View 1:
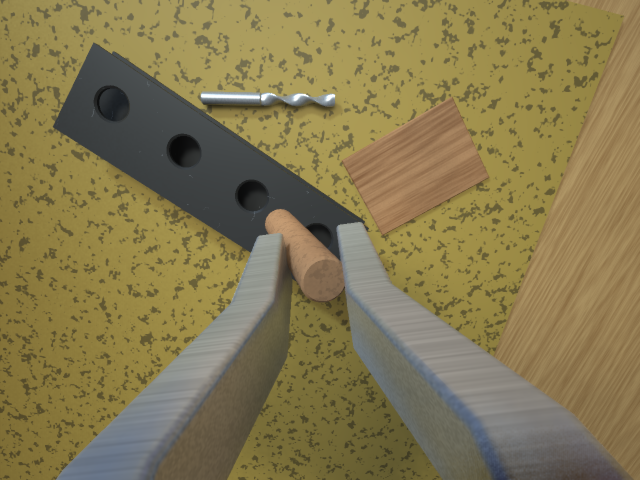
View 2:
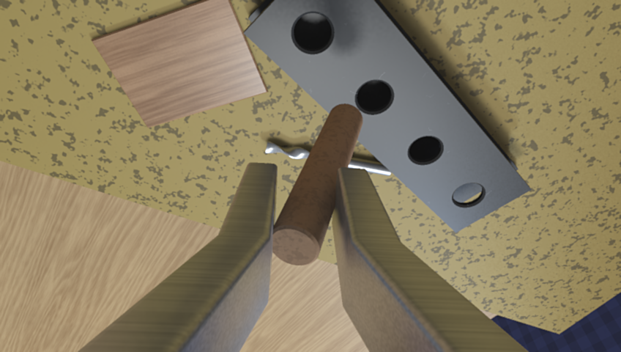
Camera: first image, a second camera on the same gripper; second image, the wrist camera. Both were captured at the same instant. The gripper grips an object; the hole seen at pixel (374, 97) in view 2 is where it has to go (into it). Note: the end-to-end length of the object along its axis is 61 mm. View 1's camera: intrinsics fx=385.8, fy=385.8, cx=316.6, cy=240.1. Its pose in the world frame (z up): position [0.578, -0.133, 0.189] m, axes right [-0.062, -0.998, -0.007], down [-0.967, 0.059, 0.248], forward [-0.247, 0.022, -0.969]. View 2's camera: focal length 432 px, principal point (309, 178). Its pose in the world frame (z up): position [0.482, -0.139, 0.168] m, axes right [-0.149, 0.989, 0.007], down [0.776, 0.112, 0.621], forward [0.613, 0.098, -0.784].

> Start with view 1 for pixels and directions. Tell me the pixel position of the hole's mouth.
(252, 196)
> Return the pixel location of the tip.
(279, 223)
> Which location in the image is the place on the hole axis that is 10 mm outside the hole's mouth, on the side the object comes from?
(248, 200)
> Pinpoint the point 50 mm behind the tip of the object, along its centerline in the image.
(313, 265)
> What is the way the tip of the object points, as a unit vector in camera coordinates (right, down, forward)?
[-0.26, -0.25, 0.93]
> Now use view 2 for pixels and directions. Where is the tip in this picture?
(345, 119)
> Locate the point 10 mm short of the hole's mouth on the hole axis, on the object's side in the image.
(377, 110)
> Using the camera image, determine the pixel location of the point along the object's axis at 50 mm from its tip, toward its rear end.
(305, 216)
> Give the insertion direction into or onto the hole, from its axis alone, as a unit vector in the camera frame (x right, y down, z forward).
[-0.01, -0.62, 0.78]
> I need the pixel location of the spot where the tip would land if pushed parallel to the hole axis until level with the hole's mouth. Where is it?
(339, 76)
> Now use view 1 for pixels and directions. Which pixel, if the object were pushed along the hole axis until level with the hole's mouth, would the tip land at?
(286, 209)
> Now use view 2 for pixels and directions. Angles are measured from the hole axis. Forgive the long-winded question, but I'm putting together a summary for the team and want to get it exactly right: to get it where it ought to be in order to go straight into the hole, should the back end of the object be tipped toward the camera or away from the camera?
Away
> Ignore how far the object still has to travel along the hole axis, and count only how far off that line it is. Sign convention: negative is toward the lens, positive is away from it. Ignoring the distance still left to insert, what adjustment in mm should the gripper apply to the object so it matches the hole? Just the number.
12.0
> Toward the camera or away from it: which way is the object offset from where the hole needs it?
Toward
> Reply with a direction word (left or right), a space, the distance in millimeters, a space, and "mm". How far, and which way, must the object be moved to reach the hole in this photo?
right 11.1 mm
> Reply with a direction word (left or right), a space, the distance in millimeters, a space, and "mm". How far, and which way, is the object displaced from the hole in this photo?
left 11.1 mm
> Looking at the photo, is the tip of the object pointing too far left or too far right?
It's pointing too far right.
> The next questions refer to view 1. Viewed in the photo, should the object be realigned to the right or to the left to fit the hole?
Left
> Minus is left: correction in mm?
-15.3 mm
